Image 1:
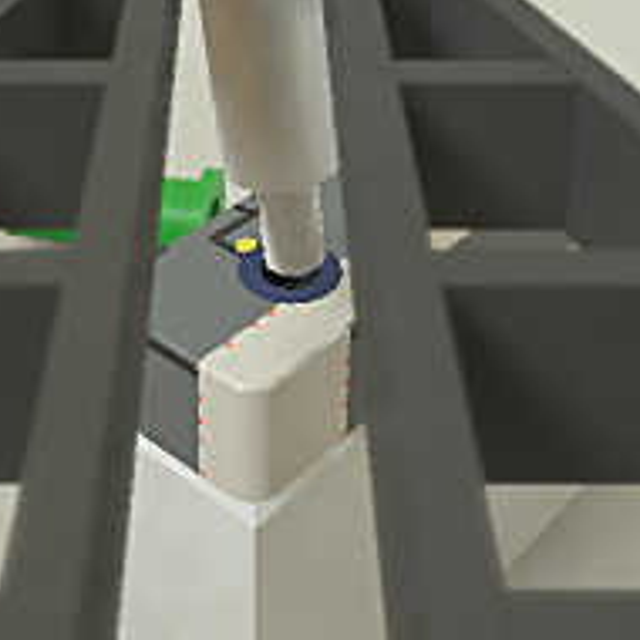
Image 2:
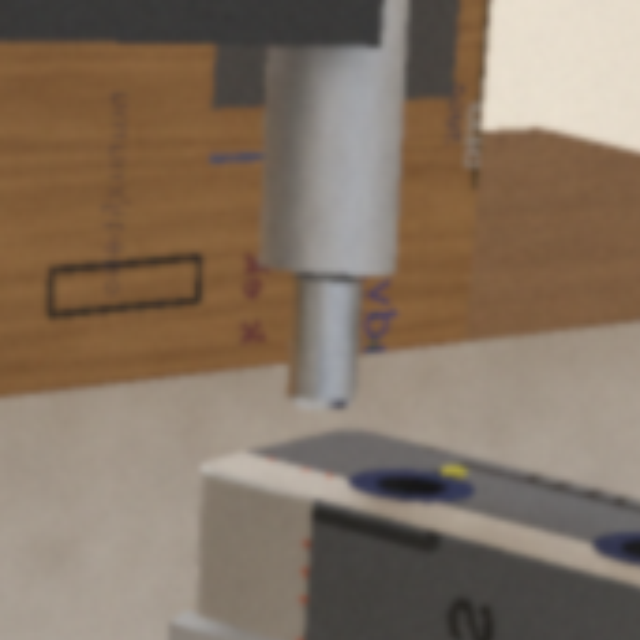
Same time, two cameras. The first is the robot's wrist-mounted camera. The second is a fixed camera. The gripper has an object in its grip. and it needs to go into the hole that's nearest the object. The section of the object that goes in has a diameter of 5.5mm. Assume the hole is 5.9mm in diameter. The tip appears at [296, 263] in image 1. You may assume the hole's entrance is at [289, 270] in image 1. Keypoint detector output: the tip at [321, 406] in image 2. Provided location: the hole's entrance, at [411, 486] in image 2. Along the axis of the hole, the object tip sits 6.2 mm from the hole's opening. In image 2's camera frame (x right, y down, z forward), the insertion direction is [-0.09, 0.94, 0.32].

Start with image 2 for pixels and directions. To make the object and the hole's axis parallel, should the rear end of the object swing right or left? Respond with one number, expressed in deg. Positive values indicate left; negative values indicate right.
-1.1
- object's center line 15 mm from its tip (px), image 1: [277, 119]
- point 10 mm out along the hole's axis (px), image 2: [420, 365]
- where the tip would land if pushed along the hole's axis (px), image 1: [295, 321]
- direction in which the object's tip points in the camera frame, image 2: [-0.06, 0.98, 0.21]
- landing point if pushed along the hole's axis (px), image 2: [316, 482]
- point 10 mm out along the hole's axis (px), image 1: [291, 181]
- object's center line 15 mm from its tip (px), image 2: [329, 217]
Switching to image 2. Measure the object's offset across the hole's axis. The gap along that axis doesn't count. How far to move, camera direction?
1.0 mm away from the camera.
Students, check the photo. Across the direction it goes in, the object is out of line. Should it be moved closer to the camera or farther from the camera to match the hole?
Farther
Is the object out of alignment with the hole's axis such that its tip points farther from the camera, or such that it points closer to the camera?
closer
